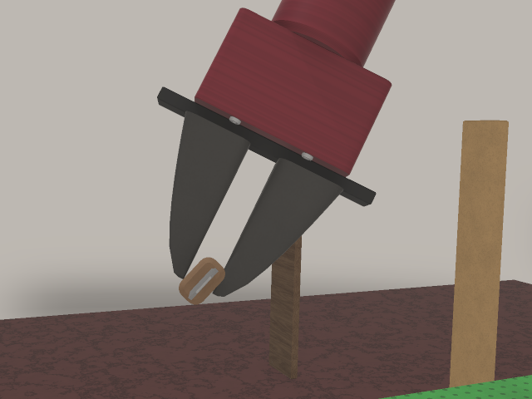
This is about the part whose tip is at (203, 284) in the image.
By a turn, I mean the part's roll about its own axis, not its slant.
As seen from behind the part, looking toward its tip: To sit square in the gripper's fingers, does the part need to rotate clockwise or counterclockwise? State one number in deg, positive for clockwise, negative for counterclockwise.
+17
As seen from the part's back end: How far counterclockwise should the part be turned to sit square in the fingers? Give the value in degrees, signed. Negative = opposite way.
-17
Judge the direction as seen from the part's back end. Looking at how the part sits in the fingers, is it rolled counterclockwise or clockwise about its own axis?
counterclockwise
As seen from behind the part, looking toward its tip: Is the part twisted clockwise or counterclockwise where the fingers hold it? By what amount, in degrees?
counterclockwise, 17 degrees
